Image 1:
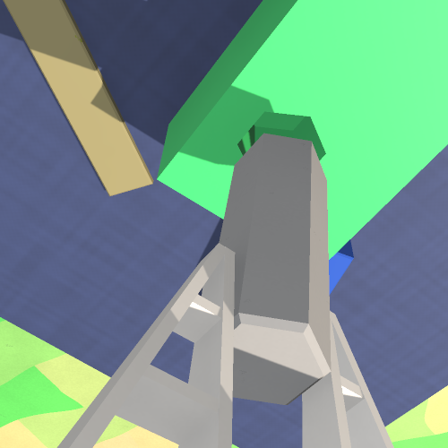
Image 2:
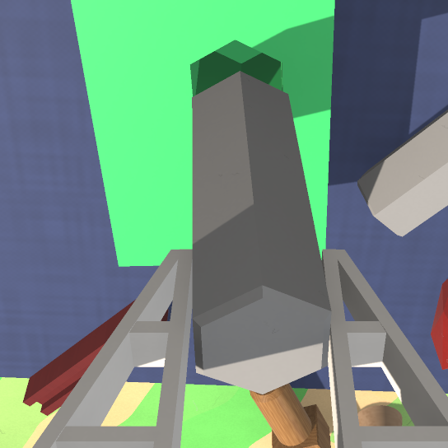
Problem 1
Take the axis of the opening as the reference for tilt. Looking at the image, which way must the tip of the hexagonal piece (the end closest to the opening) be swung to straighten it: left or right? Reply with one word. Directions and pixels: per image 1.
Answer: left
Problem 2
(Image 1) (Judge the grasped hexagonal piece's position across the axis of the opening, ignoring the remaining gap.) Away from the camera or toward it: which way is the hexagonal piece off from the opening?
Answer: toward
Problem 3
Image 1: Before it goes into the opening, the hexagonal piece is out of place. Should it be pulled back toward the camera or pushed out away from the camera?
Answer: Pushed out
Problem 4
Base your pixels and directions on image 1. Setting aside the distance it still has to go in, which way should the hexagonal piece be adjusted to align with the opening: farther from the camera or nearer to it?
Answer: Farther
